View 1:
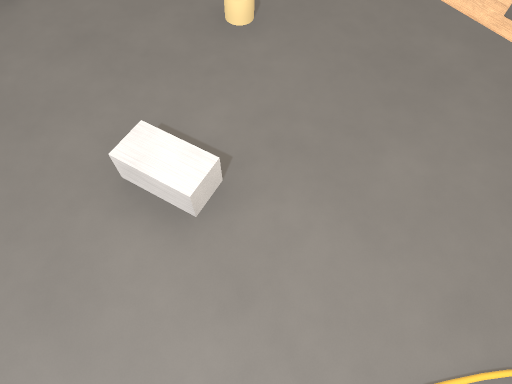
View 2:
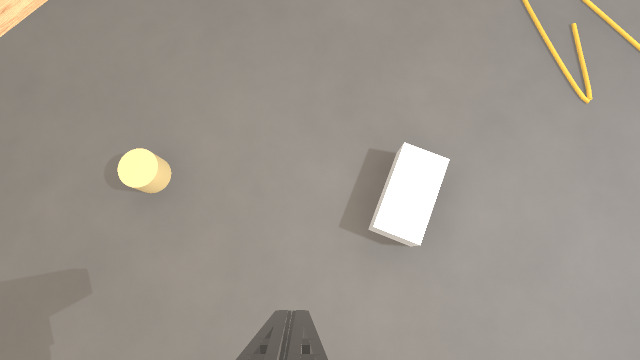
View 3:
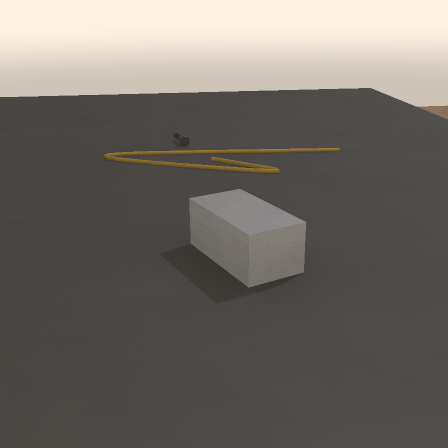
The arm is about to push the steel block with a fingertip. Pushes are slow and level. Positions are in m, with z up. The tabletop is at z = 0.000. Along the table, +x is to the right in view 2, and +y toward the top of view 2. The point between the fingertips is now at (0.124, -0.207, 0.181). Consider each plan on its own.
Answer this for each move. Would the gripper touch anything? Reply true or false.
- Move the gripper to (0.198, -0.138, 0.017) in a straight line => true
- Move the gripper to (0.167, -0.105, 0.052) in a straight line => false
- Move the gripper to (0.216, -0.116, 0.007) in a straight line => true
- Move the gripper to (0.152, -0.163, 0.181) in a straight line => false
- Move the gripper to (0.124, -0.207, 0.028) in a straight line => false
